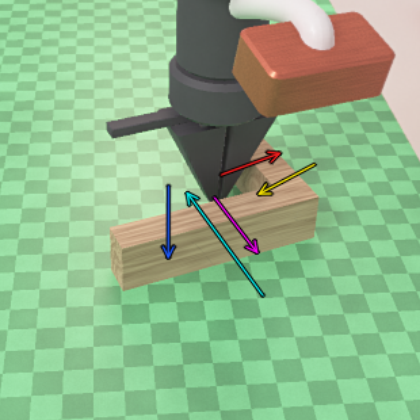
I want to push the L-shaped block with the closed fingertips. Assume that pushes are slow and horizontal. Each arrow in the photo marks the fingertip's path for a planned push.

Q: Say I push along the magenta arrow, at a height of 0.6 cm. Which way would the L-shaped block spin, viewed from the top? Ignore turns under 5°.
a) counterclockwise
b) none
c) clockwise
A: b
